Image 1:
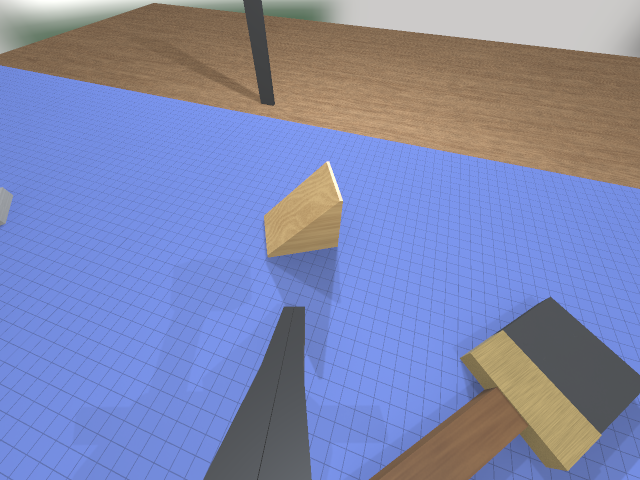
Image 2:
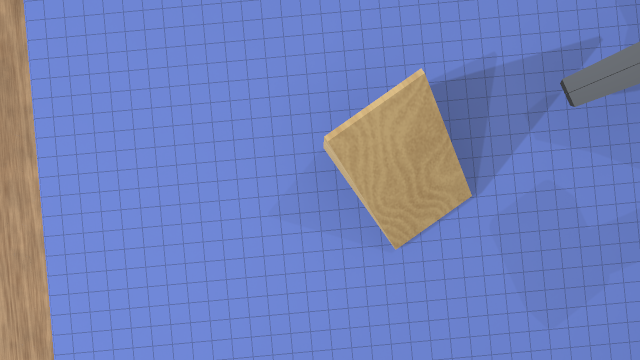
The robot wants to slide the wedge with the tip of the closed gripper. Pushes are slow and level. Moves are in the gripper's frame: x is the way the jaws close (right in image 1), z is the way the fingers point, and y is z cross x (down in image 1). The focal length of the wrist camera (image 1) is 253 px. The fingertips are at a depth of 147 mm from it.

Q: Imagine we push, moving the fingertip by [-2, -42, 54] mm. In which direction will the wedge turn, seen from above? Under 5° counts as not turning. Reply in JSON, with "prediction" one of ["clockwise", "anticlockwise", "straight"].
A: {"prediction": "clockwise"}

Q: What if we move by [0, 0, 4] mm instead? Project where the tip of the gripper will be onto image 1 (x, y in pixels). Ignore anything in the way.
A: [295, 310]

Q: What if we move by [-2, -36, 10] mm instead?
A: [291, 249]

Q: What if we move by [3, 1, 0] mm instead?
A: [299, 315]

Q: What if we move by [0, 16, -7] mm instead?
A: [294, 345]

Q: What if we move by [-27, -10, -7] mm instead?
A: [243, 305]

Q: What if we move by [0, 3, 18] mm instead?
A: [297, 302]
